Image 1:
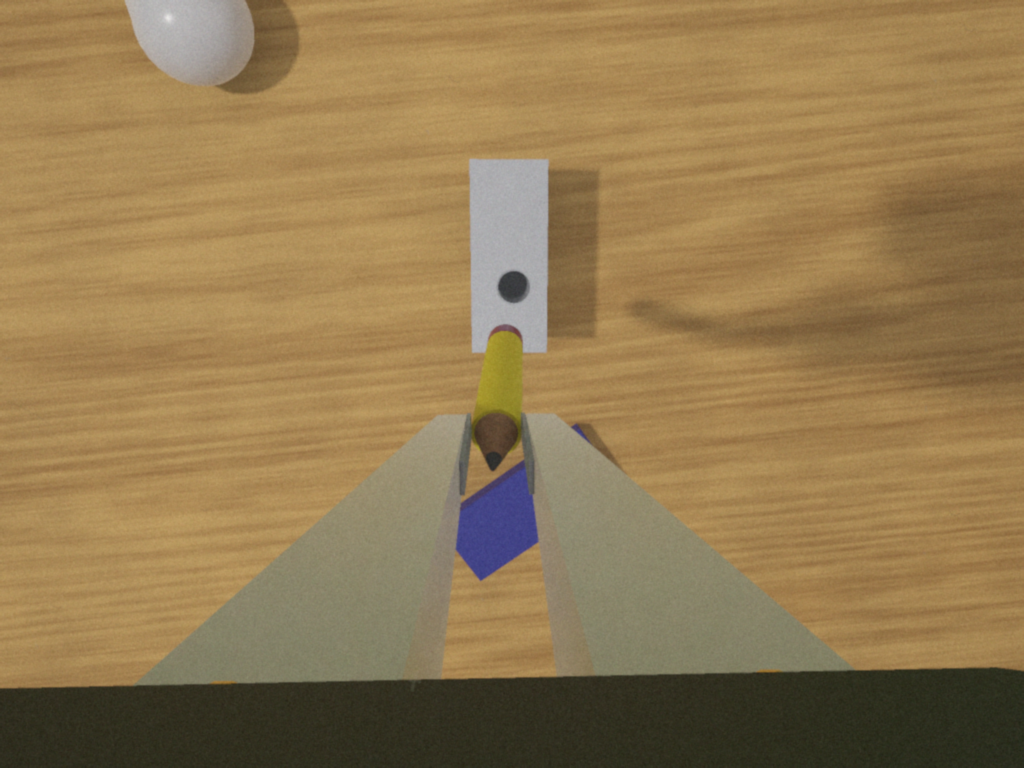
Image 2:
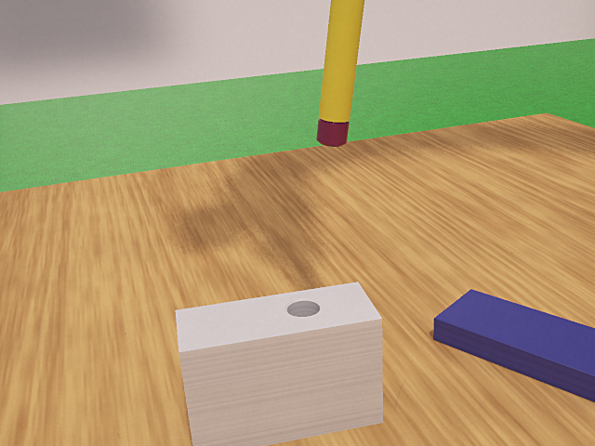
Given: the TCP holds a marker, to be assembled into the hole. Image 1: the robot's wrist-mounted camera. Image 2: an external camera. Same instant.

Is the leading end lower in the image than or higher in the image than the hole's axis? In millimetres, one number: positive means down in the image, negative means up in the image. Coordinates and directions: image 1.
14.5

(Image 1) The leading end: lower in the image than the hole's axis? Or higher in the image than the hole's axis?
lower

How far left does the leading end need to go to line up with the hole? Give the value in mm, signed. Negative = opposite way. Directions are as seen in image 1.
-5.2

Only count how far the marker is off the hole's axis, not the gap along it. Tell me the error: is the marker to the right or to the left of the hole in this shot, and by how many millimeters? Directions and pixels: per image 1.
To the left, 5.2 millimeters

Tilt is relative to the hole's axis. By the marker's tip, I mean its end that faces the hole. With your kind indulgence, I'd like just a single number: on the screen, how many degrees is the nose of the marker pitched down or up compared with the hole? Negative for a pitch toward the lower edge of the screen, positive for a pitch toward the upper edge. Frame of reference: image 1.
+8°

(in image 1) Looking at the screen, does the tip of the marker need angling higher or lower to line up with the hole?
Lower

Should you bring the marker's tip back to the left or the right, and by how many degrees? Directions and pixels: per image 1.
The left, 2°

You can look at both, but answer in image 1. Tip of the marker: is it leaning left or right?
Right.

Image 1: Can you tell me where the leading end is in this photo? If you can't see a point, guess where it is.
(505, 340)

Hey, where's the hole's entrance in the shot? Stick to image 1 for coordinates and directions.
(514, 287)

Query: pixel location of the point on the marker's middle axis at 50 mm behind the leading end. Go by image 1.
(500, 387)

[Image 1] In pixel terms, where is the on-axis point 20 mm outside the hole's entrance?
(515, 289)

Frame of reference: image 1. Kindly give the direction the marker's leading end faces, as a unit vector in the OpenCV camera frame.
[0.02, -0.33, 0.94]

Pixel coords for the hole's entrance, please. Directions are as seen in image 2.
(303, 307)

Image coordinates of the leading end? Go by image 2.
(331, 142)

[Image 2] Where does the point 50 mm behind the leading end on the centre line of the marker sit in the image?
(346, 13)

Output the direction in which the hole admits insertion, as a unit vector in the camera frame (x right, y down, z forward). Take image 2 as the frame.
[0.06, 0.92, 0.38]

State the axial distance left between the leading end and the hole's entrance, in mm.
76.4 mm

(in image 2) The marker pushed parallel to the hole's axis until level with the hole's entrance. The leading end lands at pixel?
(337, 307)

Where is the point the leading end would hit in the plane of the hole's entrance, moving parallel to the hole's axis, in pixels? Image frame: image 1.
(502, 318)

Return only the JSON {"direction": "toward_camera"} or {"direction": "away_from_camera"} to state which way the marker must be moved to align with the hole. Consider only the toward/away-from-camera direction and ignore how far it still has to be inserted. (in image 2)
{"direction": "away_from_camera"}

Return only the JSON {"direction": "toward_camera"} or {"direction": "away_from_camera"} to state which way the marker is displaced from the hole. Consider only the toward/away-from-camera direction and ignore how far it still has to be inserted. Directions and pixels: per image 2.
{"direction": "toward_camera"}
